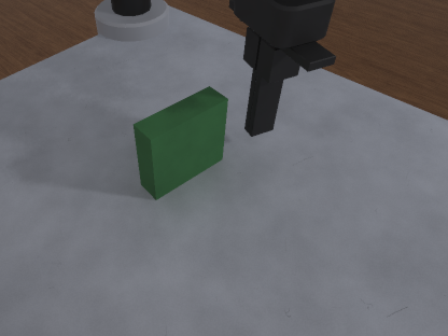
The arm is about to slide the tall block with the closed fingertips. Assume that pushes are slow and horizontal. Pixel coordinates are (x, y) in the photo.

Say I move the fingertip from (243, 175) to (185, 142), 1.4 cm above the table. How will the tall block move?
It slides, and turns counterclockwise by about 50° (seen from above).
